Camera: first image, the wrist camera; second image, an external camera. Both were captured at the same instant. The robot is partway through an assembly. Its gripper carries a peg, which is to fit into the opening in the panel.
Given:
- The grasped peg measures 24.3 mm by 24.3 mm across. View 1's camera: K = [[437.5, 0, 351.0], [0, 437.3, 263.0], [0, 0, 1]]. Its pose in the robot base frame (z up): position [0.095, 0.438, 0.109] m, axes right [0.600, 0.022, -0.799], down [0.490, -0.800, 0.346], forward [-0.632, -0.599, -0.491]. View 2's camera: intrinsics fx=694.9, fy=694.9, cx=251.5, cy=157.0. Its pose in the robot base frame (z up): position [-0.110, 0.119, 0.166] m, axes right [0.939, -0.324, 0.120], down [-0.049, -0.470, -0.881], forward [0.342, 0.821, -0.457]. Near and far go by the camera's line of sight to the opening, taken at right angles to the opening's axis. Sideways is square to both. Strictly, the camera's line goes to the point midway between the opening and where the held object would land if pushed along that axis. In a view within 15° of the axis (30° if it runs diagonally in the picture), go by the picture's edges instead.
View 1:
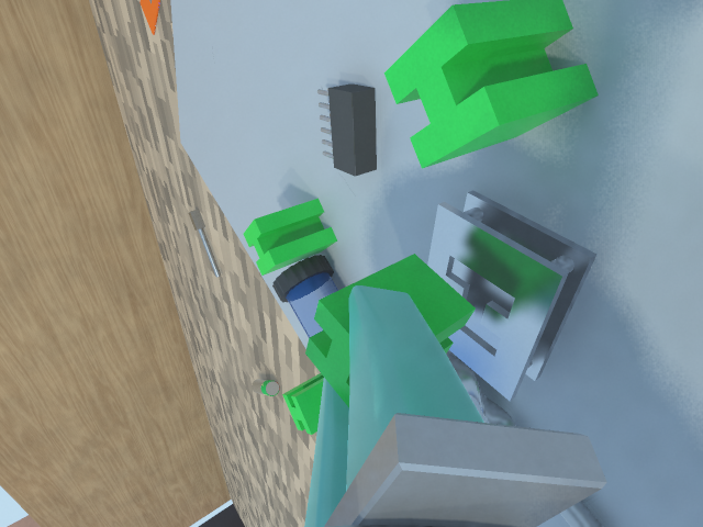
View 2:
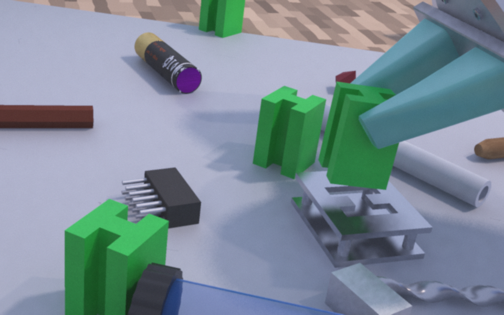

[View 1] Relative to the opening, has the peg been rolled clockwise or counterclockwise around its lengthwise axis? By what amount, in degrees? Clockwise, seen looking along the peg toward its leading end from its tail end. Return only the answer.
12 degrees clockwise

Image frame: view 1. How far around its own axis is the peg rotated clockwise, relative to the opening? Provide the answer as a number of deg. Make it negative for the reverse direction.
+12

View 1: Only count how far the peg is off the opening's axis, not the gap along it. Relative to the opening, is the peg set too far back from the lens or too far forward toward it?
Too far back from the lens, 2 mm.

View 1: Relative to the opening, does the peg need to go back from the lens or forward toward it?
Forward toward the lens, 2 mm.

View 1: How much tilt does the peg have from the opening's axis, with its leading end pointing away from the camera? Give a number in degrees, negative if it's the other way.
+5

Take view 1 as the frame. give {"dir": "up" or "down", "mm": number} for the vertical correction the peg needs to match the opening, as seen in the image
{"dir": "down", "mm": 6}

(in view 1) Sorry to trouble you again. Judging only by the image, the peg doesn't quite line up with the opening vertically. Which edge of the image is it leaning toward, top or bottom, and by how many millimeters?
Top, 6 mm
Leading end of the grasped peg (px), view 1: (429, 306)
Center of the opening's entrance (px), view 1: (472, 305)
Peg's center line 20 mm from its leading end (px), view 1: (383, 334)
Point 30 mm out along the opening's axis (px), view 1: (401, 348)
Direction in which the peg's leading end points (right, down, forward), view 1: [0.75, -0.34, 0.58]
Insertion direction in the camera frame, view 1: [0.80, -0.35, 0.49]
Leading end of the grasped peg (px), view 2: (351, 174)
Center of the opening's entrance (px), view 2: (360, 200)
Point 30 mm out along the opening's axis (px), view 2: (374, 138)
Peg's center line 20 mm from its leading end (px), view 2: (362, 131)
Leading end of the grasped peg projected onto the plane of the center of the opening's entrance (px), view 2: (345, 199)
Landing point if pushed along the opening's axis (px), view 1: (457, 291)
